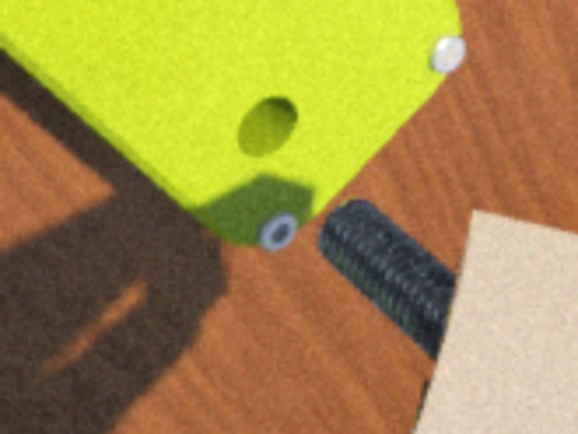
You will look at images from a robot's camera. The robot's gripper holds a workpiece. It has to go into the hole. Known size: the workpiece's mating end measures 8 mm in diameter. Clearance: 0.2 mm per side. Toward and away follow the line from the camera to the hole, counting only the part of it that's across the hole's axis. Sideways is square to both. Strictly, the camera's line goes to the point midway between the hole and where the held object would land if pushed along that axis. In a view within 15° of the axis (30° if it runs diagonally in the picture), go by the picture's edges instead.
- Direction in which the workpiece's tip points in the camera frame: [-0.64, -0.35, 0.68]
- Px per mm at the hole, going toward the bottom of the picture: 8.4
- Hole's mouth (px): [267, 126]
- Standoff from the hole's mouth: 22 mm
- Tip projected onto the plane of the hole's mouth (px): [245, 131]
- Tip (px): [344, 227]
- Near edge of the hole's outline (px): [249, 109]
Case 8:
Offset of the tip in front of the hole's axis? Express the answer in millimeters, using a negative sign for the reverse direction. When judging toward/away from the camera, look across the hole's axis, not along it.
2
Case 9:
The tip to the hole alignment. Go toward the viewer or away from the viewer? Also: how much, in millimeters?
Away, 2 mm
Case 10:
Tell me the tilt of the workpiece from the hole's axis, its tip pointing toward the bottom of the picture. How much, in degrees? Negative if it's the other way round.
2
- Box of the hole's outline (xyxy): [237, 95, 297, 157]
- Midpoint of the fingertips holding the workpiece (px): [491, 334]
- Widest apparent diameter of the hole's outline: 71 px
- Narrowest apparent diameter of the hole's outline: 49 px
